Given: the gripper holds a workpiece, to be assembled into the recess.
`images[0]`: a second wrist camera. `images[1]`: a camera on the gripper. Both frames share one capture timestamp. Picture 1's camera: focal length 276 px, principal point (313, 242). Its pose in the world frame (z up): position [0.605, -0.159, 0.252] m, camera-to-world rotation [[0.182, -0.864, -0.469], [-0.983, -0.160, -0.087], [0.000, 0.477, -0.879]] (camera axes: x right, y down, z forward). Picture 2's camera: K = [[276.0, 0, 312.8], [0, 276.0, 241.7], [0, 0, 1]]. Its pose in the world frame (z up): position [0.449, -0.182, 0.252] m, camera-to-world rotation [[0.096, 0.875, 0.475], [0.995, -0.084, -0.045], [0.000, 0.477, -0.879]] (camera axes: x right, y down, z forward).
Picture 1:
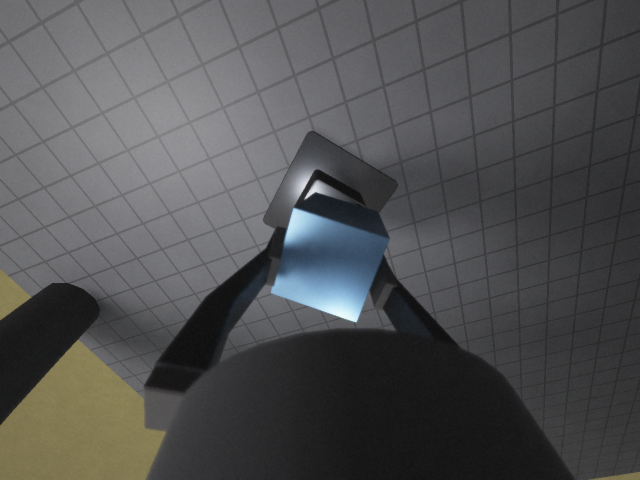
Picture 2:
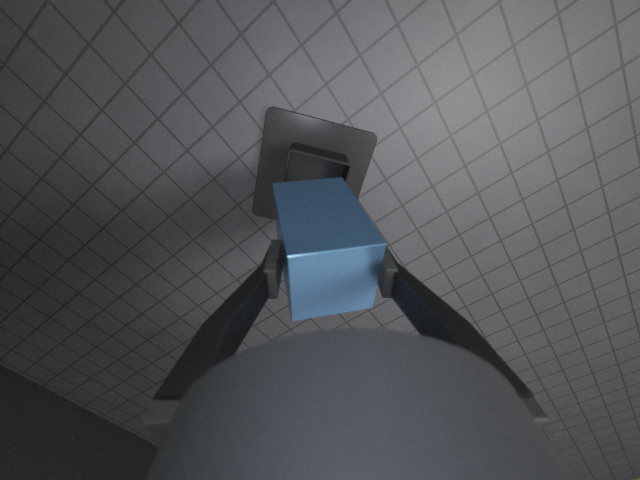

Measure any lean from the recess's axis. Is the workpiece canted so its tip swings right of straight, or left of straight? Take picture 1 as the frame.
Right
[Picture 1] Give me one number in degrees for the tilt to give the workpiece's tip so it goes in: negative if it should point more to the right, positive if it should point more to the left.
+7°
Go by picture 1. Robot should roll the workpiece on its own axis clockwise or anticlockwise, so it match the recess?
clockwise
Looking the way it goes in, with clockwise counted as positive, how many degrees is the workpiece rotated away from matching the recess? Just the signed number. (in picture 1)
-14
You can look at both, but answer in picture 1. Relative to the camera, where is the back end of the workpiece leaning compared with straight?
Toward the camera
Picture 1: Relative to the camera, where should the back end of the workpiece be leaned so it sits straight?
Away from the camera
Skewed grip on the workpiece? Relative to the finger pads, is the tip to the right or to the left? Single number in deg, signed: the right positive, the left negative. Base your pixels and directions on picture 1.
+12
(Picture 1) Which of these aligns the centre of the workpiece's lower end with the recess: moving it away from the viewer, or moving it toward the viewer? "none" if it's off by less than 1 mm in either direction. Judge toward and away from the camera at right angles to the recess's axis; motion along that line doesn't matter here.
Away
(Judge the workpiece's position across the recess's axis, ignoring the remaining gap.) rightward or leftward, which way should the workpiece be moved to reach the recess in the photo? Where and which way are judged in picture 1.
leftward
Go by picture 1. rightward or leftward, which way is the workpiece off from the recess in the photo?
rightward
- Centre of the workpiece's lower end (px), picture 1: (336, 231)
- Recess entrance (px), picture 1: (327, 218)
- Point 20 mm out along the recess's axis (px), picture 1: (328, 228)
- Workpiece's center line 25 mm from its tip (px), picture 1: (333, 241)
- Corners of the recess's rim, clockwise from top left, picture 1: (317, 180), (366, 208), (336, 250), (289, 227)
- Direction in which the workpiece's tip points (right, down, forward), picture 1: [0.15, -0.27, 0.95]
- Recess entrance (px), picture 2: (313, 187)
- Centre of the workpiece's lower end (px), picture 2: (308, 210)
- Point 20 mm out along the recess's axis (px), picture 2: (313, 196)
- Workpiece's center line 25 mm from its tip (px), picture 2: (315, 230)
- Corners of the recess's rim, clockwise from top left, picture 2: (290, 151), (350, 165), (333, 220), (279, 208)
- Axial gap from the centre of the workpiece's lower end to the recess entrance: 34.4 mm
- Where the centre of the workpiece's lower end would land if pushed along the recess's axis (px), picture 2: (308, 194)
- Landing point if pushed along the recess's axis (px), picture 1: (333, 213)
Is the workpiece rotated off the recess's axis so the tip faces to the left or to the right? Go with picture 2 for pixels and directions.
Left
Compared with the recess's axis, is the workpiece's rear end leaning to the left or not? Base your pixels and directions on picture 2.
No
